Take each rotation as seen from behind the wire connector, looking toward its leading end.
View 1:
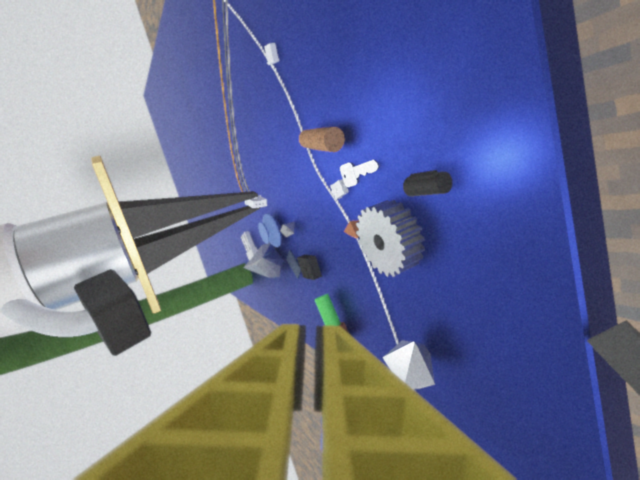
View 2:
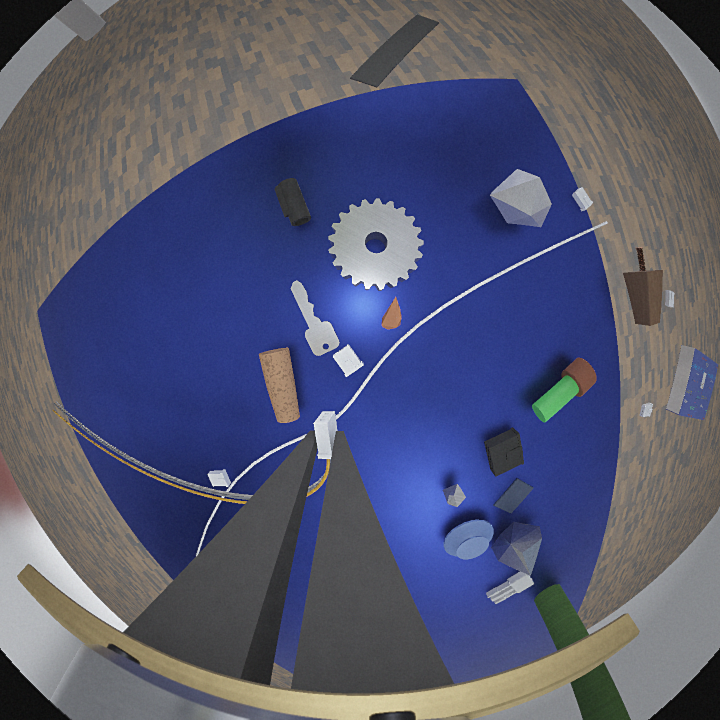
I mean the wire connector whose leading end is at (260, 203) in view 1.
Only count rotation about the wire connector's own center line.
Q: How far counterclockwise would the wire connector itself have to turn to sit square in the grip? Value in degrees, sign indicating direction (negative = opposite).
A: -10
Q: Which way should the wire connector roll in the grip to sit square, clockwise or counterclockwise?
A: clockwise
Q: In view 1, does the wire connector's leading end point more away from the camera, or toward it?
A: toward
